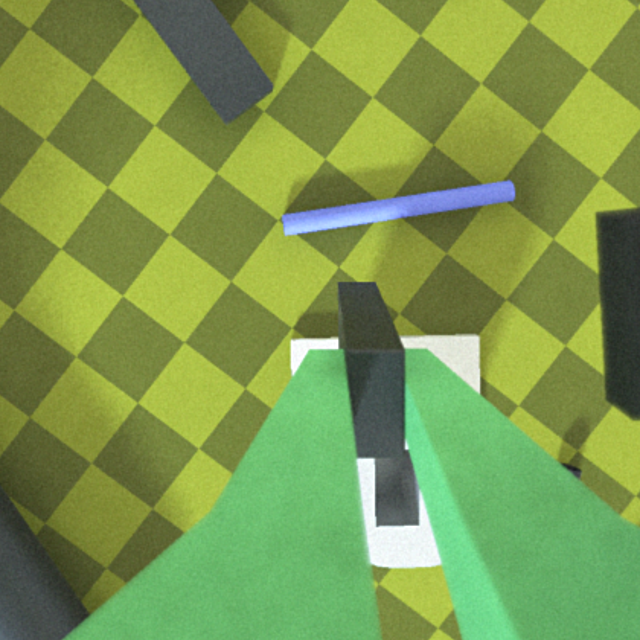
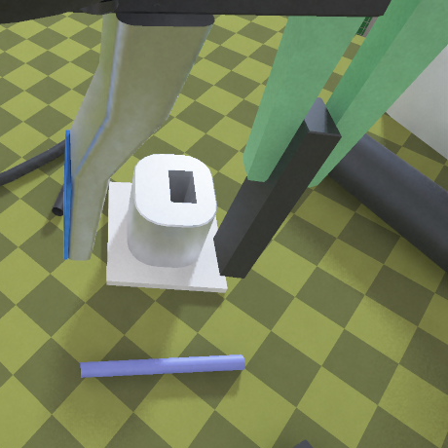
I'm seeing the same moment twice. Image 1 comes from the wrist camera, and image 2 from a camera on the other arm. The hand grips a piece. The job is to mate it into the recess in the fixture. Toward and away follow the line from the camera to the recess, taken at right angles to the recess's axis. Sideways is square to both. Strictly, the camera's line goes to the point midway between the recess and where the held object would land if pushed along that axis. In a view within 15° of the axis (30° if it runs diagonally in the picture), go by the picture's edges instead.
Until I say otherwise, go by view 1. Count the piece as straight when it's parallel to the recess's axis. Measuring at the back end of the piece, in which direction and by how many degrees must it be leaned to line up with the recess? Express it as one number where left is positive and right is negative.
-6°
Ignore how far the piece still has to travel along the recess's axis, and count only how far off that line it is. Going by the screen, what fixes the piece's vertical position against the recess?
Bring it lower
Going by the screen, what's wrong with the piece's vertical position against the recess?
It's high
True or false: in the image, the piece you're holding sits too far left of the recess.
True
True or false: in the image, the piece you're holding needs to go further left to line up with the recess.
False
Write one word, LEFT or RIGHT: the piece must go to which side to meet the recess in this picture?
RIGHT
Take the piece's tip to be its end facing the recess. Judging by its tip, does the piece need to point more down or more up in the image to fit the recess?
down
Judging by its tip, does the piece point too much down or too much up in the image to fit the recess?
up
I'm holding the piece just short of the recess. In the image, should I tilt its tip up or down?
Down
